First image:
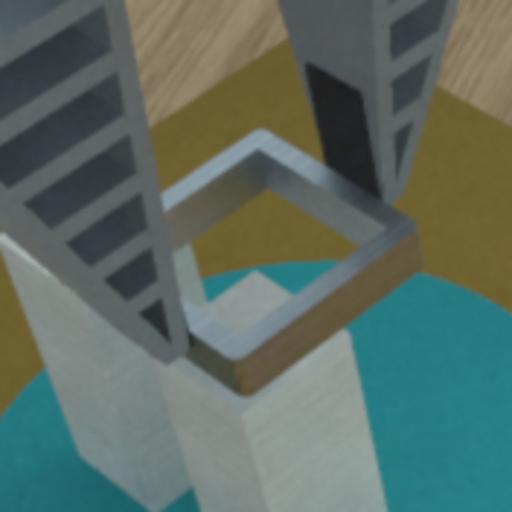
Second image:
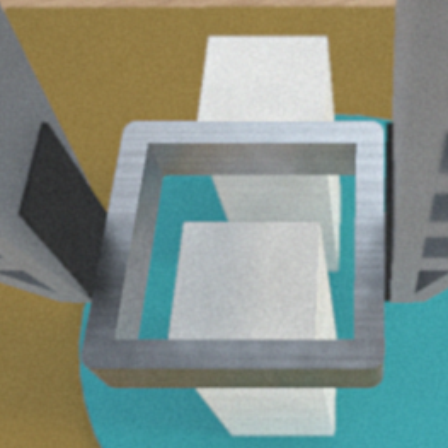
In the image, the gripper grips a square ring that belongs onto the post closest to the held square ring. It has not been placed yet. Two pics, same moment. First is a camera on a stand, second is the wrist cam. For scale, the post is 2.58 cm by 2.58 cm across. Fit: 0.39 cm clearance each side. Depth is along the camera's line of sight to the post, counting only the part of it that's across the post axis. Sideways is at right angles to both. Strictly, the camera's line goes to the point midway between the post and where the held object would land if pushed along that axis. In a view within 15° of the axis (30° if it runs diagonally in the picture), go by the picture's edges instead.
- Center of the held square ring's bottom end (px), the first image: (258, 278)
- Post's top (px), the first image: (248, 340)
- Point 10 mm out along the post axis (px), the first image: (237, 299)
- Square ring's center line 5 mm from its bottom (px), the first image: (253, 256)
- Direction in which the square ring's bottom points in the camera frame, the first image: [0.08, 0.64, 0.76]
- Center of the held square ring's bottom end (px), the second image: (253, 262)
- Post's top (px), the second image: (246, 283)
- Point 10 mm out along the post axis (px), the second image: (236, 258)
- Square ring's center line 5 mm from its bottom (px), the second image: (248, 247)
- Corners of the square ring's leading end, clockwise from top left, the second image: (142, 154), (382, 154), (383, 388), (101, 388)
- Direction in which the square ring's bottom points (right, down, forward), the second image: [0.00, 0.44, 0.90]
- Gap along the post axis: 14 mm
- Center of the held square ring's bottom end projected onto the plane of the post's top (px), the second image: (265, 297)
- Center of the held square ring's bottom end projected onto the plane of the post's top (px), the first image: (273, 335)
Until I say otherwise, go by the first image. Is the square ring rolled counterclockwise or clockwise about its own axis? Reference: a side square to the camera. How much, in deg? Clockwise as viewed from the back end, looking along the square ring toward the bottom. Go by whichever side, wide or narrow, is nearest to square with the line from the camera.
31.5° counterclockwise
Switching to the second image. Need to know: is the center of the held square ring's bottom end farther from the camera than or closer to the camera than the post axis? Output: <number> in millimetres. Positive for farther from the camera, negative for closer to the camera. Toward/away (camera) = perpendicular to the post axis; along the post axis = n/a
-4
